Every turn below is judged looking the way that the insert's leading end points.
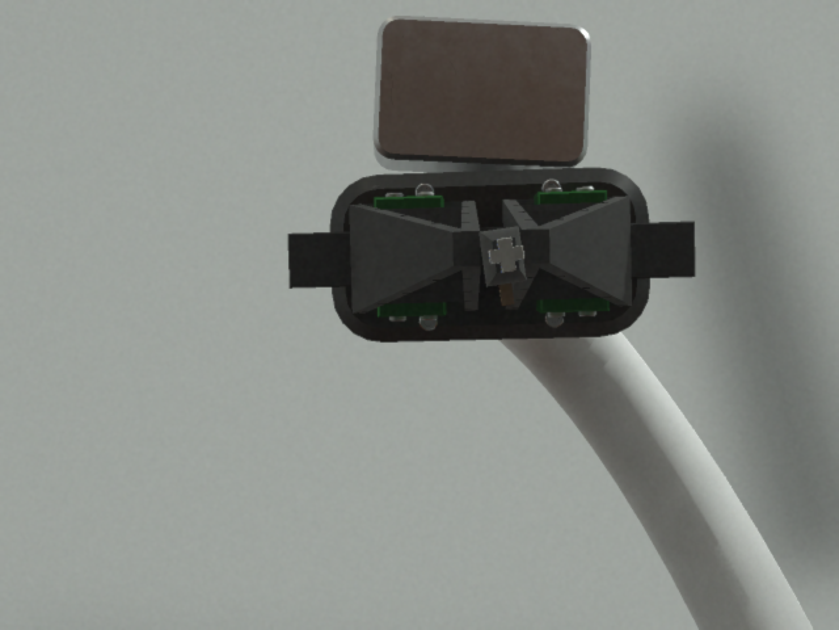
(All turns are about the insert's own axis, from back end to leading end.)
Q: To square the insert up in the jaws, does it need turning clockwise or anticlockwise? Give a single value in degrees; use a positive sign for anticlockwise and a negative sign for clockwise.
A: 7
